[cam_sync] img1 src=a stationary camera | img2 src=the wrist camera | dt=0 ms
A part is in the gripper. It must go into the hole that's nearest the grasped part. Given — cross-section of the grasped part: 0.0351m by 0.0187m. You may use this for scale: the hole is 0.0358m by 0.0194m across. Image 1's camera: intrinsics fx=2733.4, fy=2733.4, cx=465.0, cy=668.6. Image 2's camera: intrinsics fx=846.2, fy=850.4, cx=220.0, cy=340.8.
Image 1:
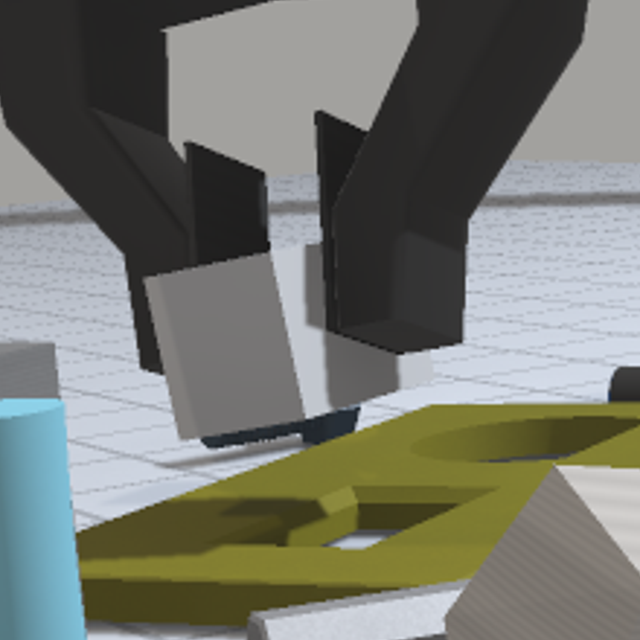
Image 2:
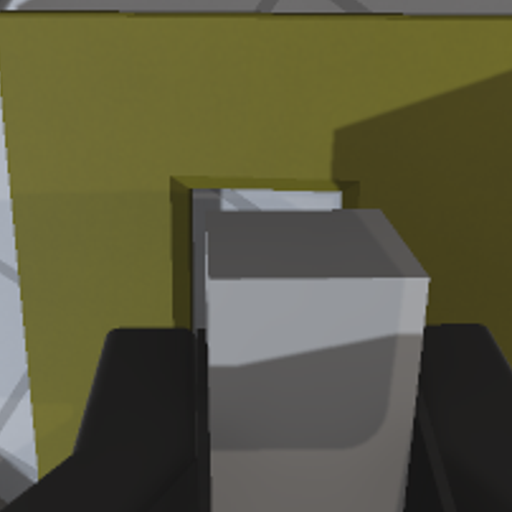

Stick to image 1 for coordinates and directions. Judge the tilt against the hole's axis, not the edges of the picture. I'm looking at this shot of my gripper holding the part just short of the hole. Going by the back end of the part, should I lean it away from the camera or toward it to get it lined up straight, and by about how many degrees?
Toward the camera, 5°
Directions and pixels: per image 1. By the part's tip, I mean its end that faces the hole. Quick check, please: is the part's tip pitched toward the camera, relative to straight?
Yes
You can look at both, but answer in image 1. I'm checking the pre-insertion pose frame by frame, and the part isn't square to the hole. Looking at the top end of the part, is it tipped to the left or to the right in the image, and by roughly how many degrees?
To the left, about 7°
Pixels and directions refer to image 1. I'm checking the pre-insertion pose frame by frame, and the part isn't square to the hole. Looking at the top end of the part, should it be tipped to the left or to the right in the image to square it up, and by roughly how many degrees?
To the right, about 7°
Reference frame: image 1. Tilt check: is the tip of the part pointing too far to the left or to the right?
right
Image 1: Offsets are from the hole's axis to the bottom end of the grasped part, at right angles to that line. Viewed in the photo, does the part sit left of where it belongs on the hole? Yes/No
Yes
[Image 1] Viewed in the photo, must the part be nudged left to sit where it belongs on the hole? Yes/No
No
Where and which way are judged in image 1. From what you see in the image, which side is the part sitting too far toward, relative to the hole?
The left
